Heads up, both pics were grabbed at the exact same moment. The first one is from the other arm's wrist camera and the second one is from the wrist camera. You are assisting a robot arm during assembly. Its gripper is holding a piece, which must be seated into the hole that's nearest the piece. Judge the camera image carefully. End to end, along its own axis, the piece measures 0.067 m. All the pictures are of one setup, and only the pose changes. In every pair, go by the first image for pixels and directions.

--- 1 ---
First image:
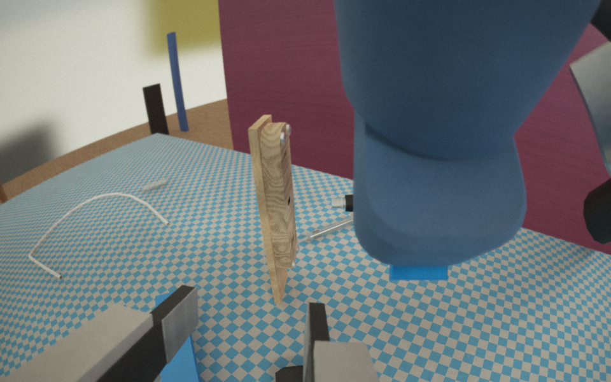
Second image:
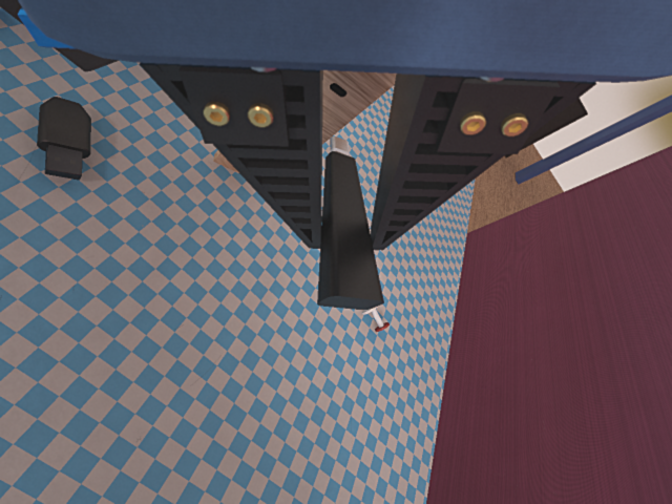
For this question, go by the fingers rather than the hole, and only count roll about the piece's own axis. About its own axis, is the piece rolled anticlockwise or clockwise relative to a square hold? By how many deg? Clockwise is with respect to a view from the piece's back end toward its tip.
Clockwise, 28°
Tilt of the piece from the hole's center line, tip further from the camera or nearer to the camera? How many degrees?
Nearer, 5°
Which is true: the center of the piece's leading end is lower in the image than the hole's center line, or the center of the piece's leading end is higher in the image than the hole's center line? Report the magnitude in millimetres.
Lower, 0.6 mm
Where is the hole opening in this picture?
(289, 201)

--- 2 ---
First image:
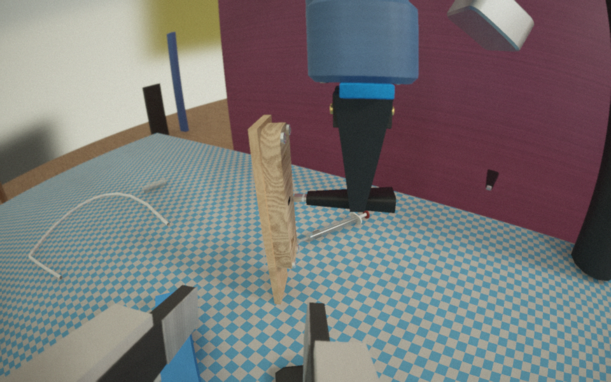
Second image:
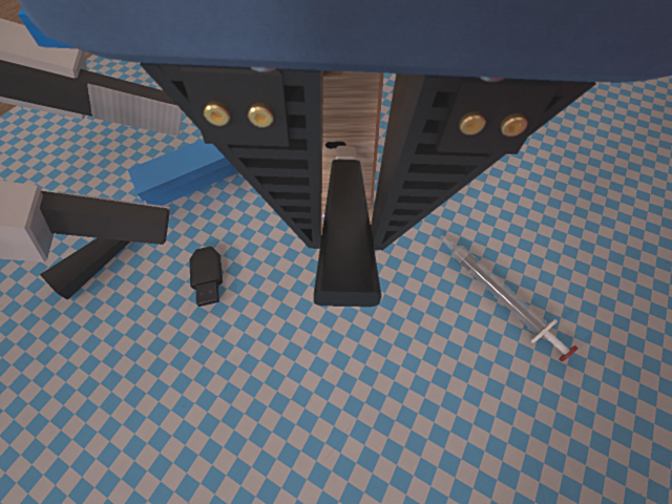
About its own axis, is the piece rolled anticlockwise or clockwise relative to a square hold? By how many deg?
0°
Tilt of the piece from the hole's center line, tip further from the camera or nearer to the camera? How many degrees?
0°
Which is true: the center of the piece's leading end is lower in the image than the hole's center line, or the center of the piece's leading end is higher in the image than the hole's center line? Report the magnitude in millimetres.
Higher, 2.4 mm
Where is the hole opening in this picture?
(289, 201)
